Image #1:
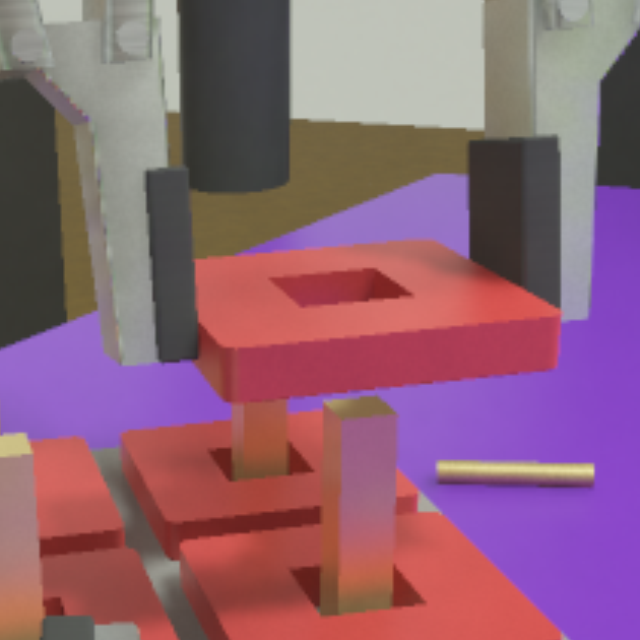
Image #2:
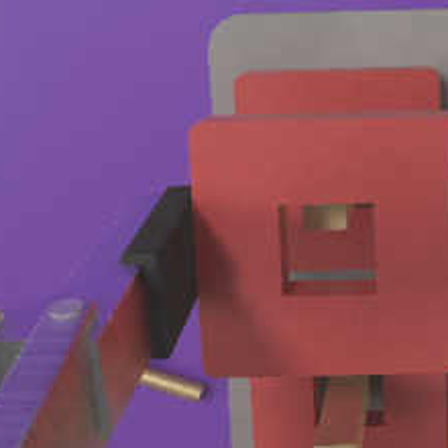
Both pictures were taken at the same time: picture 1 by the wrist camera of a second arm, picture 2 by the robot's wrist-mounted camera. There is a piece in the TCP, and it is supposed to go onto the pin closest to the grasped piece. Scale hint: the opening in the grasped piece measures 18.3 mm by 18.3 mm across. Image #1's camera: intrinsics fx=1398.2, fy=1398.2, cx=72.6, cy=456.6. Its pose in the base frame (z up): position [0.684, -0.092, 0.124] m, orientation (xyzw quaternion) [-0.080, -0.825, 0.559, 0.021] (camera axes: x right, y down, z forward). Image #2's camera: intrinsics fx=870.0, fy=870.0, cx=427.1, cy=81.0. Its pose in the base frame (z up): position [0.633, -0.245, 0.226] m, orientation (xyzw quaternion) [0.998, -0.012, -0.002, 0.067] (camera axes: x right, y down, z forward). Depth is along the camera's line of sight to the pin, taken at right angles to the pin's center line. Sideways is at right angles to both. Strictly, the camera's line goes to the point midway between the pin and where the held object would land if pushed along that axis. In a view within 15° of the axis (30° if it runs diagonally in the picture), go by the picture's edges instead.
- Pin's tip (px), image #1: [360, 407]
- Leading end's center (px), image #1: [338, 337]
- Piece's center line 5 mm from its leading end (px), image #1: [339, 307]
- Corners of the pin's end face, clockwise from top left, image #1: [323, 400], [377, 395], [398, 413], [341, 420]
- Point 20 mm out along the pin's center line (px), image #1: [363, 287]
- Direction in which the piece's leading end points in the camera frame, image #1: [0.05, 0.93, 0.37]
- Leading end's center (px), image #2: [332, 236]
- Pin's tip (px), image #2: [324, 208]
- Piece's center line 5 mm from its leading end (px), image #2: [329, 244]
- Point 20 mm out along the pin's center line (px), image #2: [311, 237]
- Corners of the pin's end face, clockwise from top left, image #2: [301, 187], [345, 186], [346, 229], [303, 230]
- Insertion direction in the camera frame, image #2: [0.00, -0.13, 0.99]
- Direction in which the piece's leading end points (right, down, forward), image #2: [0.00, -0.13, 0.99]
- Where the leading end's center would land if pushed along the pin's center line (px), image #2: [338, 220]
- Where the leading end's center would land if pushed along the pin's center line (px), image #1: [337, 403]
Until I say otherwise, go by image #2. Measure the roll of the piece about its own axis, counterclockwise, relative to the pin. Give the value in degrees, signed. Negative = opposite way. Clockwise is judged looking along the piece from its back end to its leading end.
0.0
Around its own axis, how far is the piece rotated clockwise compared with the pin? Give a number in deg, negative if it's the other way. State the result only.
0.0
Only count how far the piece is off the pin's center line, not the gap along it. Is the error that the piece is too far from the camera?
Yes
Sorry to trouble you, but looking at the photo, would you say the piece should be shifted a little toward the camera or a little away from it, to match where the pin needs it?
toward
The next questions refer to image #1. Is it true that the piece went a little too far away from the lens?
Yes
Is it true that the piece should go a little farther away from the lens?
No
